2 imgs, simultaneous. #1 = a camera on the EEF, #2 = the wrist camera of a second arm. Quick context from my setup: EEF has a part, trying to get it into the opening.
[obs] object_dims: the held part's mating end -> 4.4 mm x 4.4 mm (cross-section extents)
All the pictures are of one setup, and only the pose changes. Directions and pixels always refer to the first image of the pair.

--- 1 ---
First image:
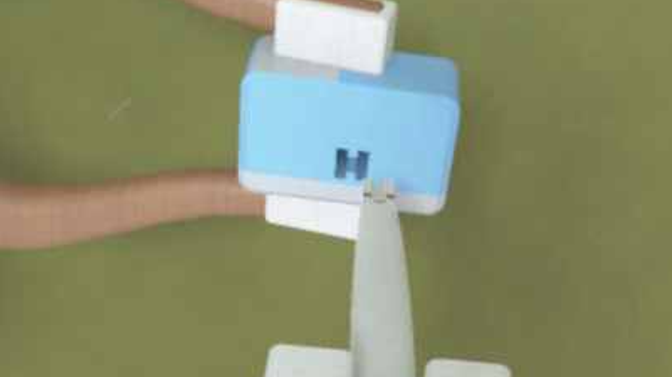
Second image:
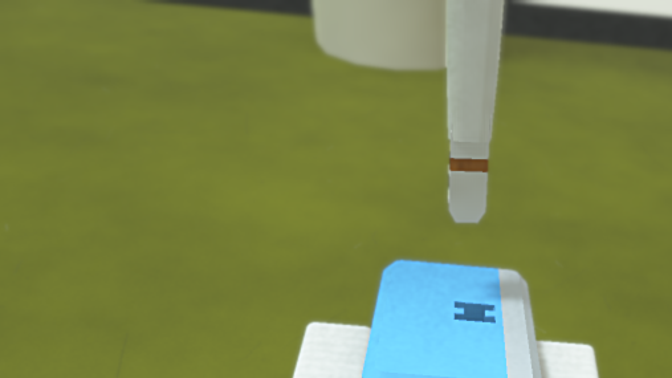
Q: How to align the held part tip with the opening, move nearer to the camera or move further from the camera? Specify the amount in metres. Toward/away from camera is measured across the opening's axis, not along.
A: Further, 0.0020 m

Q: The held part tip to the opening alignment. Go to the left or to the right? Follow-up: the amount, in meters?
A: Left, 0.0041 m

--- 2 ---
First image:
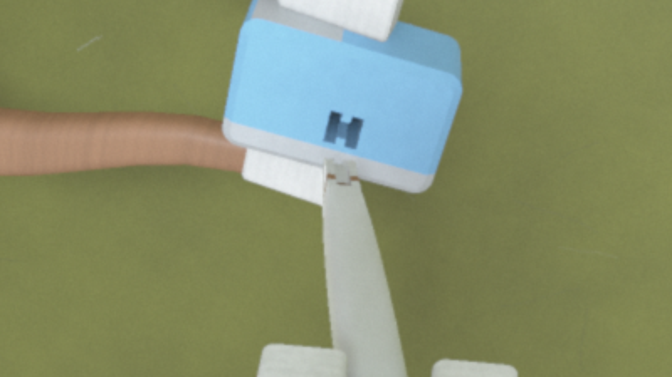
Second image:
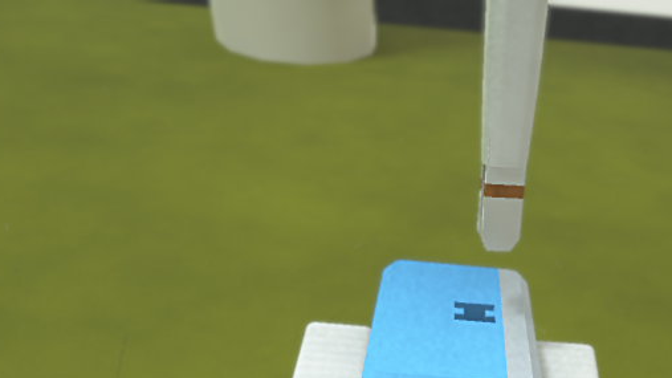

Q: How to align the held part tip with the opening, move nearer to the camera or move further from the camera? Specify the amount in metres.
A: Nearer, 0.0018 m

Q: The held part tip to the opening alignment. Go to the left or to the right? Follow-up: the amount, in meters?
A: Right, 0.0001 m
